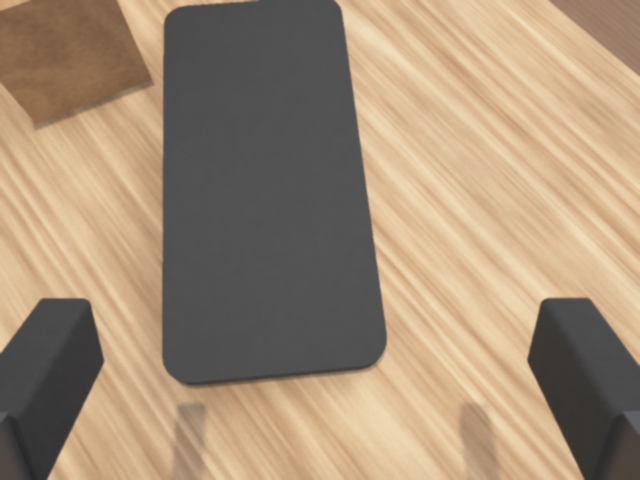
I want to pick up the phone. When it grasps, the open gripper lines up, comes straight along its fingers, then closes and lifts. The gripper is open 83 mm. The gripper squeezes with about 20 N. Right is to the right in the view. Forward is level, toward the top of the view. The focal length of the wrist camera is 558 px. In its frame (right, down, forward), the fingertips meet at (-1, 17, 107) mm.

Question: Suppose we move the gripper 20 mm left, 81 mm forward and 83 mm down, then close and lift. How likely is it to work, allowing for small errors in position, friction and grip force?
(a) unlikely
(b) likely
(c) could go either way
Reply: b

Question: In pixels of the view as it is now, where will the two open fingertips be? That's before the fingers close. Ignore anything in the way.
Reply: (155, 165) and (372, 165)

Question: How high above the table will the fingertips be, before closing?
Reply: 10 mm

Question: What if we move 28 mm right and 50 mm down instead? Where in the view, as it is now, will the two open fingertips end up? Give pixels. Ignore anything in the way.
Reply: (267, 368) and (568, 367)

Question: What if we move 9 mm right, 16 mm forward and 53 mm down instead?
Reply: (204, 313) and (491, 313)

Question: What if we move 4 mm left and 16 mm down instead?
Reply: (105, 346) and (485, 346)

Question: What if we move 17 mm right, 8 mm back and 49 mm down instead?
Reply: (223, 396) and (531, 396)
